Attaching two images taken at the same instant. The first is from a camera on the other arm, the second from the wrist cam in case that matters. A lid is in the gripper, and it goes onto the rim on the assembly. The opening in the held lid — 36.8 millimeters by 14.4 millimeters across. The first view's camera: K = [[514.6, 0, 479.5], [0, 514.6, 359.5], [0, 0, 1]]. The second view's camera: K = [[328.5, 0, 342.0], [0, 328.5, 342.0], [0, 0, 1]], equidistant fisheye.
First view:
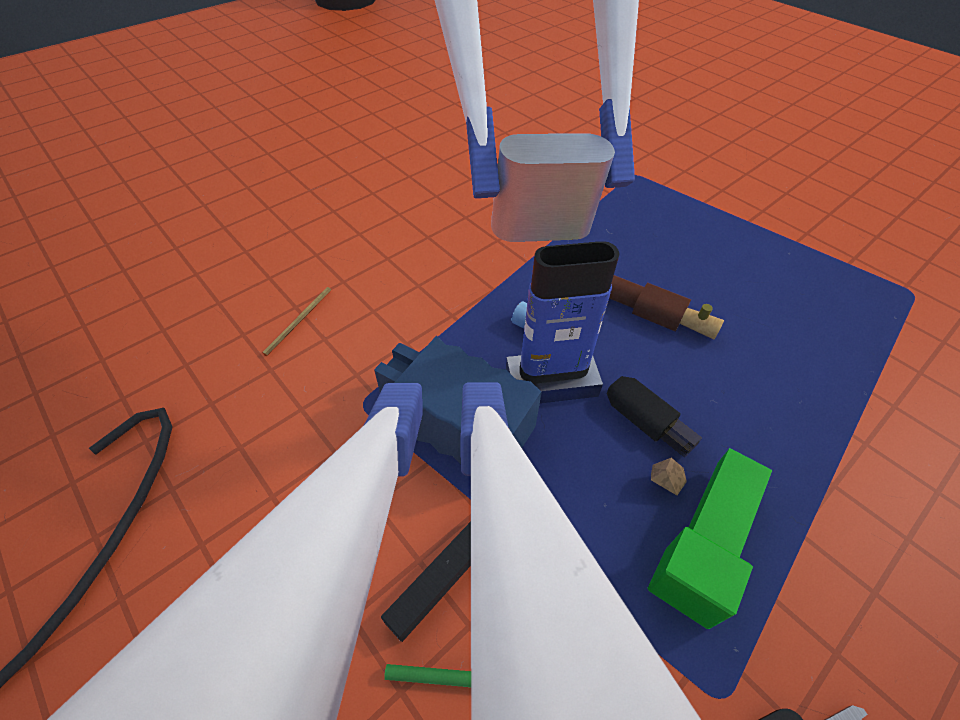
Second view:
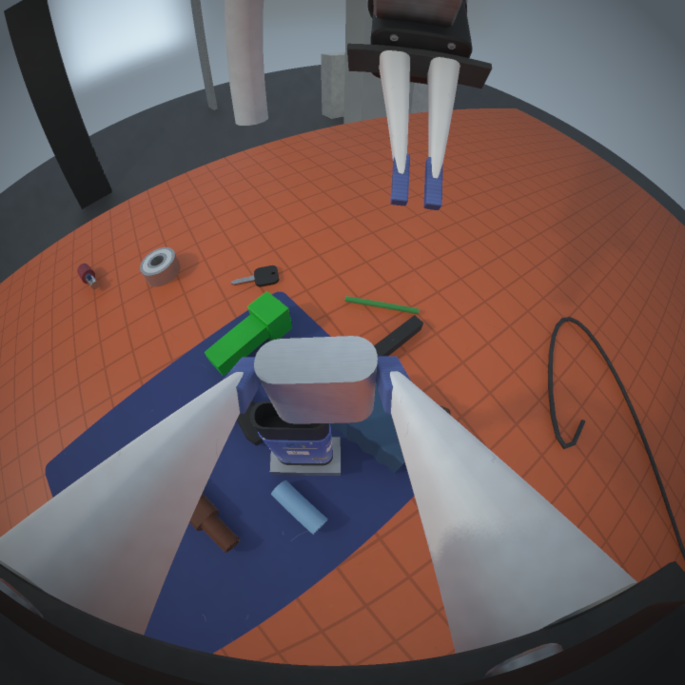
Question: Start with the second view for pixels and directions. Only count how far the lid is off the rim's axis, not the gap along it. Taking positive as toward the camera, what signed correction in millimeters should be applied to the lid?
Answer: -5 mm
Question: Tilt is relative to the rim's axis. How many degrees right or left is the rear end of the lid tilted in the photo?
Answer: 2° left.
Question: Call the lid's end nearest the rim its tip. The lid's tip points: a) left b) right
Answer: b
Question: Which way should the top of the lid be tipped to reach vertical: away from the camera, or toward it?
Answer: toward
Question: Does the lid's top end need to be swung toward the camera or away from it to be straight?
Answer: The top end needs to be swung toward the camera.
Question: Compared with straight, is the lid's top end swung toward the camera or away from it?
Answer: The top end is swung away from the camera.
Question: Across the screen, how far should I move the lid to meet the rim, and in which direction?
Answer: 16 mm to the left
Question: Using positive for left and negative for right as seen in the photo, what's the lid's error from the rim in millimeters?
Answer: -16 mm
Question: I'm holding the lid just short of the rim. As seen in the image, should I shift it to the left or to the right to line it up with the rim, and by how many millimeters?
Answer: To the left, 16 mm
